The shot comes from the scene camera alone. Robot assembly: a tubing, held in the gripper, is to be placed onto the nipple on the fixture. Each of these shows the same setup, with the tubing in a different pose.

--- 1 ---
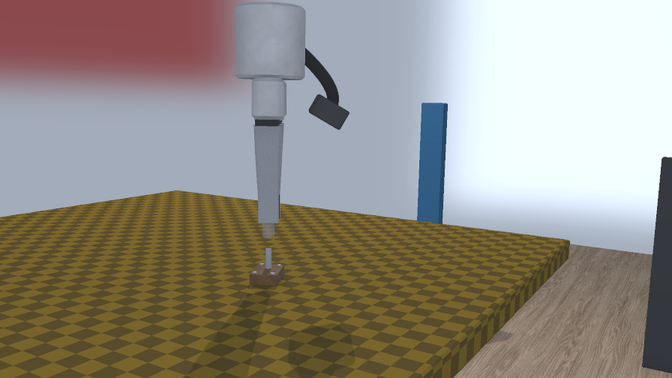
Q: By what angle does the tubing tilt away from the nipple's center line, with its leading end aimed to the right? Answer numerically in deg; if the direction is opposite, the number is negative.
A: -1

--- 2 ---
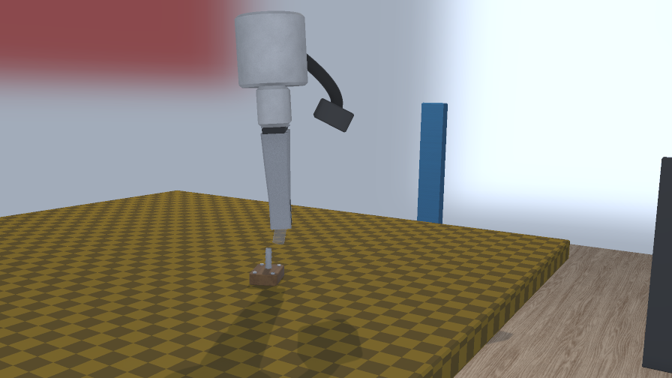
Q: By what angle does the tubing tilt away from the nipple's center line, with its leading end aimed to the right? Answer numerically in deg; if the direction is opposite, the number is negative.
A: -9

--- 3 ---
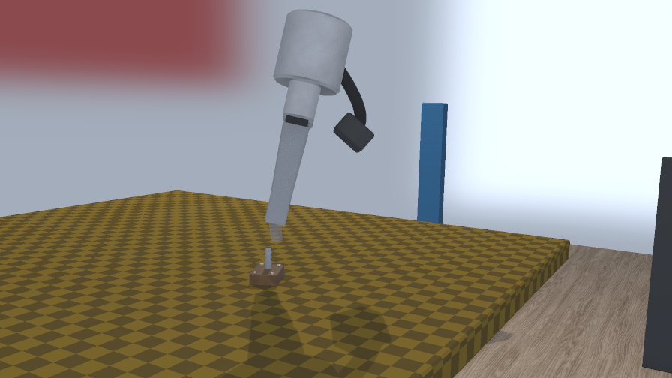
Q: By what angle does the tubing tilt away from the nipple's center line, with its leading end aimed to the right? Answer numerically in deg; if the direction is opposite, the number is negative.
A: +6

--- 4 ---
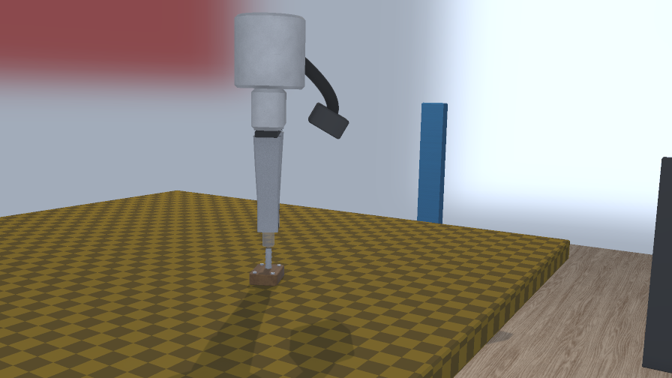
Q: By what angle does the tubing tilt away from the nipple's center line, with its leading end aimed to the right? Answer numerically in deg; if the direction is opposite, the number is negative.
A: 0

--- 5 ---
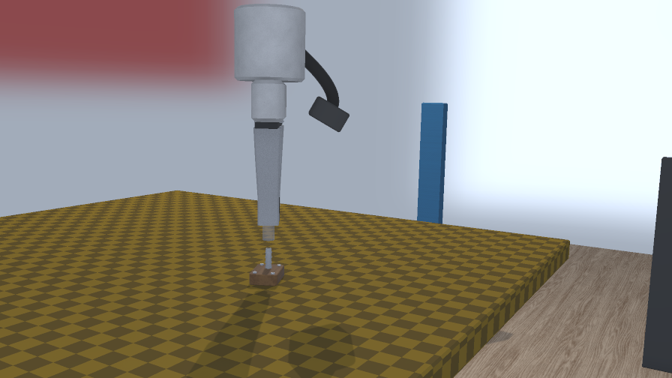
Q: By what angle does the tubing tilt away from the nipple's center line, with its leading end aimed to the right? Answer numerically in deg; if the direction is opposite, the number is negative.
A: 0

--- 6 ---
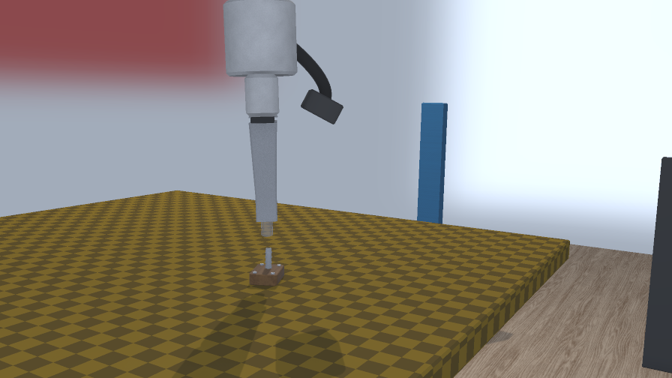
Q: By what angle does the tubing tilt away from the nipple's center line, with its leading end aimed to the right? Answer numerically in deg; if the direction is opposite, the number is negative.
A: +1

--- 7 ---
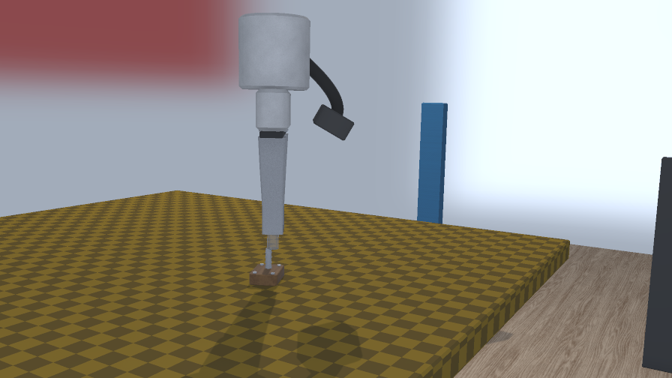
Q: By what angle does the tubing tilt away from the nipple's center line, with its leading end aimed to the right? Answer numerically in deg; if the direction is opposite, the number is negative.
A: 0
